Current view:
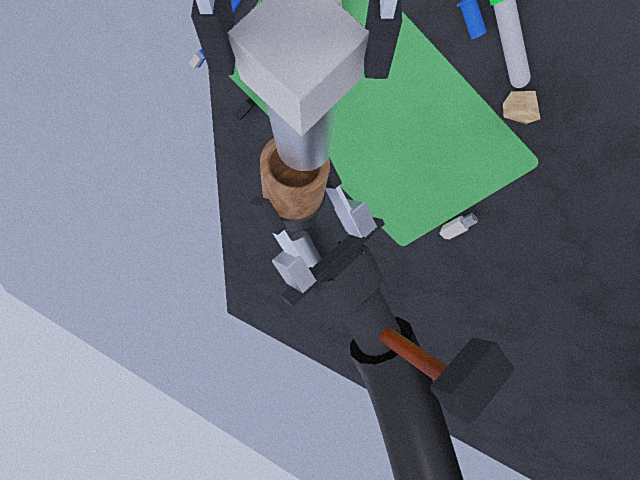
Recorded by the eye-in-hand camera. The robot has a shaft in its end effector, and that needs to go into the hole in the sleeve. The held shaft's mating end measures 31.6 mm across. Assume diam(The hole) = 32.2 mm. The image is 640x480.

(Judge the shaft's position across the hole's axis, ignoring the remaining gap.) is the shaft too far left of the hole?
no
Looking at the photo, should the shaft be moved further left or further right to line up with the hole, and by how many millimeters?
Further left, 5 mm
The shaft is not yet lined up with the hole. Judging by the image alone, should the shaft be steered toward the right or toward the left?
Toward the left
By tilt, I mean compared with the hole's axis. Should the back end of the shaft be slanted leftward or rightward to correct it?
It should be slanted rightward.
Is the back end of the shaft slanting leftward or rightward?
It slants leftward.
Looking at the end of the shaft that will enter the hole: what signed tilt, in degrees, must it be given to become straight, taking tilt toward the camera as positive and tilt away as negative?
11.1°
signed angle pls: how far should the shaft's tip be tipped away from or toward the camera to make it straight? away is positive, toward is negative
-11.1°
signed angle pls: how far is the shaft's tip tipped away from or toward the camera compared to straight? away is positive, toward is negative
+11.1°
